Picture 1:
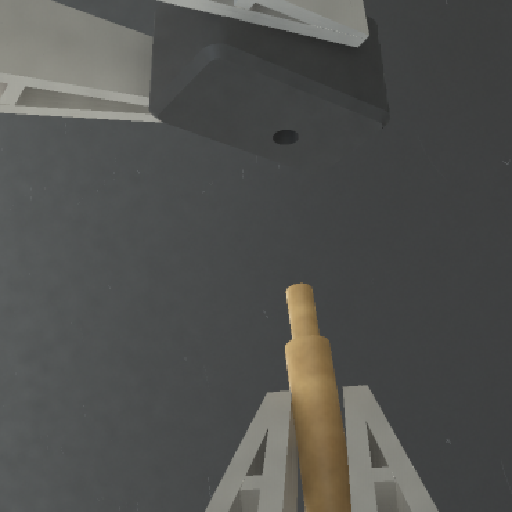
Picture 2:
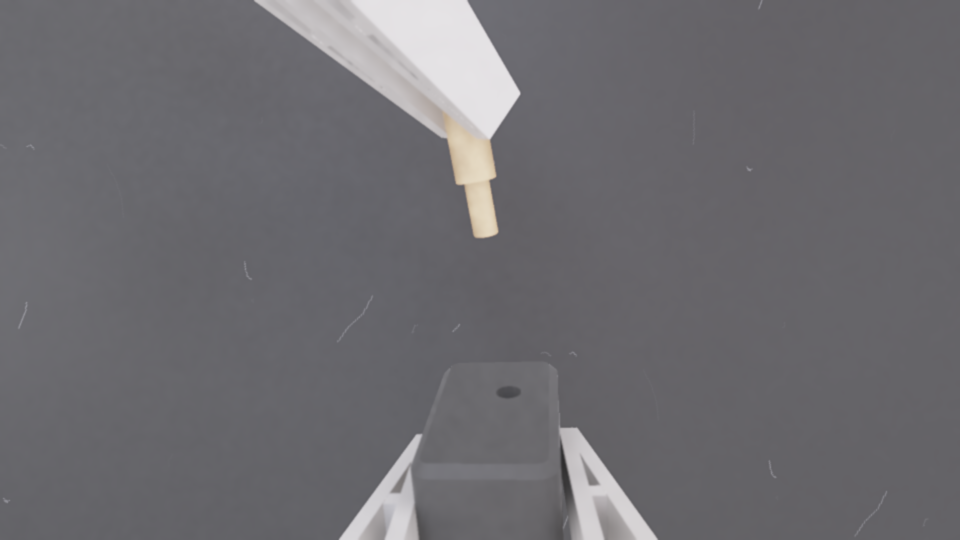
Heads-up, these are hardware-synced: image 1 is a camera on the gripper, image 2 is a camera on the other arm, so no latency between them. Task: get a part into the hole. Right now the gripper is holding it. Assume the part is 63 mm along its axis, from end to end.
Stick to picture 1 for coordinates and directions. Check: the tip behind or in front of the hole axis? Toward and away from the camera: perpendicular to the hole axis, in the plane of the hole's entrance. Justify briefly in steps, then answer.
Picture 1: tip at [299, 289], hole at [285, 137]
Picture 2: tip at [486, 234], hole at [508, 392]
Let g be the gap along the axis, d the offset away from picture 1's camera, and s the offset to the right in picture 1
s ≈ 0.7 mm
In picture 1 it looks 21.7 mm out along the axis: 0.83 g + 0.56 d = 21.7
In picture 2 it looks -1.9 mm across the axis (right is positive): 0.85 d - 0.53 s = -1.9
Solving: g = 27.4 mm, d = -1.8 mm
Answer: In front

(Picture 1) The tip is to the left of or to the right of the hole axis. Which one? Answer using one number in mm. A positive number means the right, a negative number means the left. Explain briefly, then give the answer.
Tip at [299, 289], hole at [285, 137]
Gap along the axis ≈ 27.5 mm
Pushed straight in, it lands at [289, 130]
Its miss has a component of 4.4 px to the right
Scale that way ≈ 6.2 px/mm
Offset = 4.4 / 6.2 = 0.7 mm
Answer: 0.7

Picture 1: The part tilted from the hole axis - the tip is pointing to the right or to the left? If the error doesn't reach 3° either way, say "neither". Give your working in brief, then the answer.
Tip at [299, 289]
20 mm back along its center line: [319, 428]
If it were straight, that would be at [307, 433]
The difference has a component of 11.9 px to the right
At about 7.83 px/mm, that's 11.9 / 7.83 = 1.5 mm
Its back end leans asin(1.5 / 20) = 4° that way, so its tip points to the left
Answer: Left

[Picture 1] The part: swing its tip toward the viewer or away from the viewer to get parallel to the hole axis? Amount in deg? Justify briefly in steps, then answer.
If it were straight, the part would be seen about 66° from end-on
It's seen about 61° from end-on
Its back end leans 66 - 61 = 5° toward the viewer, so its tip points away from the viewer
Answer: Toward, 5°

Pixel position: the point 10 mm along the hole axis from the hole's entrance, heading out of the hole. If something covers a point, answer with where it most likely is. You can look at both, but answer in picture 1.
[288, 190]

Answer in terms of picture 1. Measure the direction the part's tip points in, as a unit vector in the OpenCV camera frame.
[-0.11, -0.77, 0.63]

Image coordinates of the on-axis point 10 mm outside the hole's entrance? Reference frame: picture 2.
[505, 337]

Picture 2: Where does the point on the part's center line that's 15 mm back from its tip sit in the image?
[468, 137]

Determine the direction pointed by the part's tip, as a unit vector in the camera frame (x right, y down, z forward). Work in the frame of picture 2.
[0.18, 0.95, 0.26]

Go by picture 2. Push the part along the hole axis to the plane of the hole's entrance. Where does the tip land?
[497, 393]
